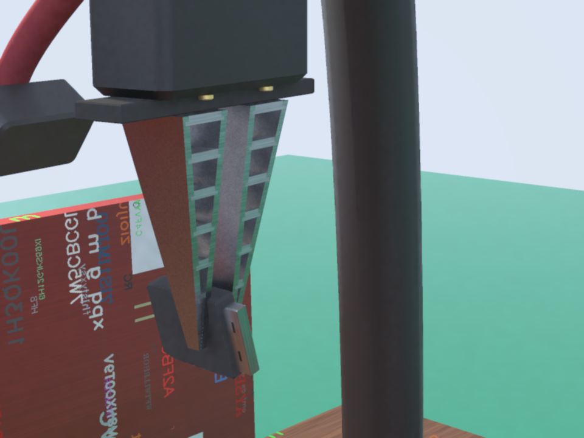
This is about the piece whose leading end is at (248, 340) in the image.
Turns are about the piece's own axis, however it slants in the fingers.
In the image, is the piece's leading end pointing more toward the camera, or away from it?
Toward
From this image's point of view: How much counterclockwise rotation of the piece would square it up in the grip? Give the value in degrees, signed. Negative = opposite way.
-15
